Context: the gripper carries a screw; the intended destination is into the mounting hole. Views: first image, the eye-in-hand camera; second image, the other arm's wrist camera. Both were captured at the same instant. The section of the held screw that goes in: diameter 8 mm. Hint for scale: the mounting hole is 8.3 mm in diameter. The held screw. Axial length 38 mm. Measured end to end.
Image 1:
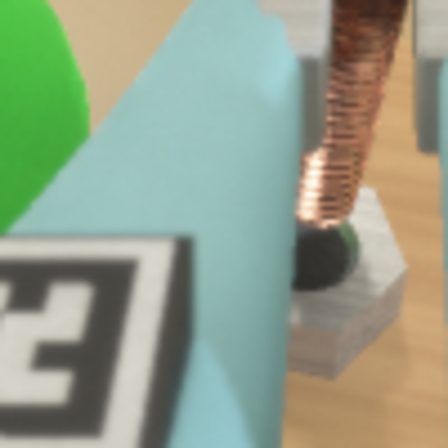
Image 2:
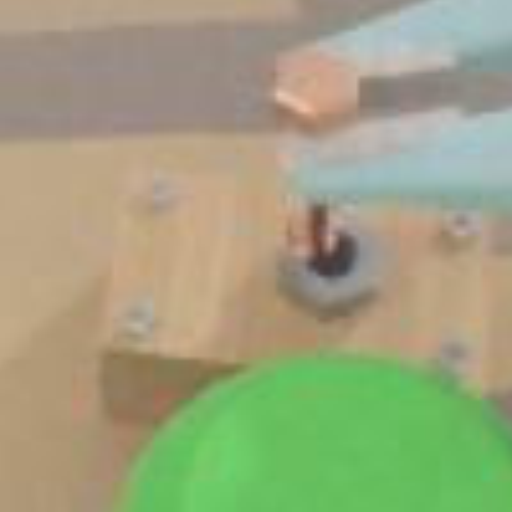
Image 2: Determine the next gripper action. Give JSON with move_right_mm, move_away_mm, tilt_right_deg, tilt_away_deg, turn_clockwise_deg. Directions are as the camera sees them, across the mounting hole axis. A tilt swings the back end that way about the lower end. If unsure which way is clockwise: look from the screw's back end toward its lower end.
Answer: {"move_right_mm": 3.2, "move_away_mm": 0.2, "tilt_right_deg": 3, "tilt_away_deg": -5, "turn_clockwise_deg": 0}
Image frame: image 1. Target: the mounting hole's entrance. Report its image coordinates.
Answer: (306,246)
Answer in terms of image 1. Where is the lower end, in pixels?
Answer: (315,196)
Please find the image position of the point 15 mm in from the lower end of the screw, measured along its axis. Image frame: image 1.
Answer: (345,75)
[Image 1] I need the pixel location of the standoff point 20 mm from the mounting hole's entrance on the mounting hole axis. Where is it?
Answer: (324,88)
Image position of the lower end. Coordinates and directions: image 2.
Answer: (311,241)
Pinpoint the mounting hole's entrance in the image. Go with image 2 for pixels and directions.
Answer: (330,253)
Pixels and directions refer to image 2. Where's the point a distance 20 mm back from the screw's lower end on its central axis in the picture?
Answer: (313,158)
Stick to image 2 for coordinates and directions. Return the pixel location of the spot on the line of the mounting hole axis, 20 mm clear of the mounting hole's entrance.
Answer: (339,182)
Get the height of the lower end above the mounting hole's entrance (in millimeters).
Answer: 3.1 mm
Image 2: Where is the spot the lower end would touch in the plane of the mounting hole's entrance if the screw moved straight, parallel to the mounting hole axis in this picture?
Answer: (310,252)
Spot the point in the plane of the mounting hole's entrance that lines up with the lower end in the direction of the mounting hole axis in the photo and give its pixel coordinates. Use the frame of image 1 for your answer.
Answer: (312,219)
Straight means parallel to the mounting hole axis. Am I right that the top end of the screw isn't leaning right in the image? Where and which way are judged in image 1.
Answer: No
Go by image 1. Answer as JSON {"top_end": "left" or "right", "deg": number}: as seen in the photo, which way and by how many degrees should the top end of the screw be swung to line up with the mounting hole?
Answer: {"top_end": "left", "deg": 5.8}
